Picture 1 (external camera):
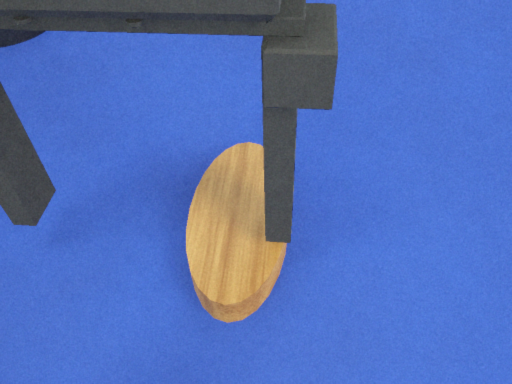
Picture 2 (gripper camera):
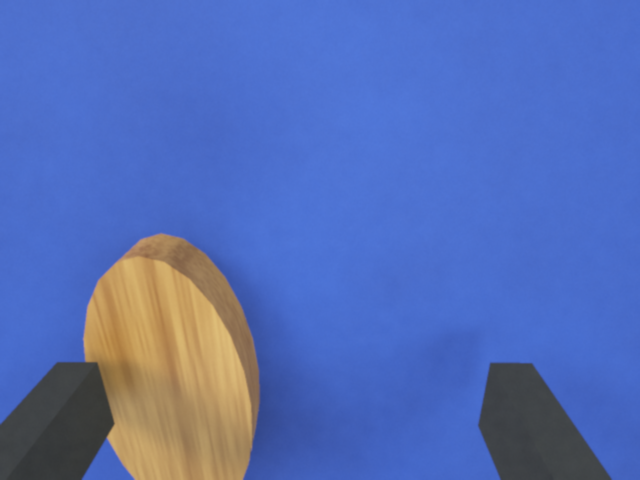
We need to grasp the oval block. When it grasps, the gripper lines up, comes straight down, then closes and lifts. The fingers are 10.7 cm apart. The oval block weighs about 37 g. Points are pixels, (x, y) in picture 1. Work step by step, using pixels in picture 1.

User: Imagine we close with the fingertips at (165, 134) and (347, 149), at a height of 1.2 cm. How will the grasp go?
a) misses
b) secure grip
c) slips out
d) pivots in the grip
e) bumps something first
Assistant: Way in: clear.
The fingers overlap it by 0.4 cm from their tips.
They meet a corner or a slope.
That's too steep for friction to hold.
Answer: c
